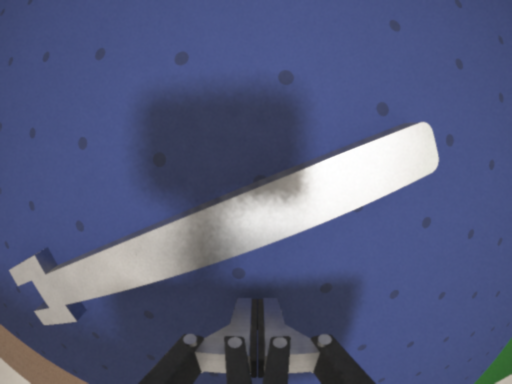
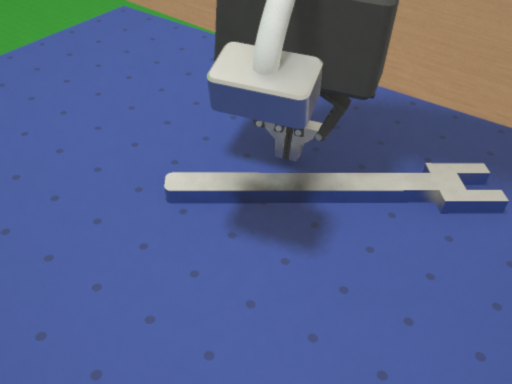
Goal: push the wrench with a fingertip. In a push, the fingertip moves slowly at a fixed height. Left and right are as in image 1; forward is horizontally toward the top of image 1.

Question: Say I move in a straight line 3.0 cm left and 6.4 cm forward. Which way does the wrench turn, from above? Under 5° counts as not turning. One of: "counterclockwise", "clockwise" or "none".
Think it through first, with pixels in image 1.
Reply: The push goes from (257, 309) to (173, 157).
In image 1, it goes mostly up.
The center of mass is at (134, 259).
The push's line passes right of the center of mass.
Pushing up, right of the center of mass, turns it counterclockwise.
Answer: counterclockwise

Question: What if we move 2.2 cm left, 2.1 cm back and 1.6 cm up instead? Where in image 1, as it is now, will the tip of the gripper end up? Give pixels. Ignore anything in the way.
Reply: (205, 364)

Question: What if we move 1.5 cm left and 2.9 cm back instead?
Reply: (227, 349)
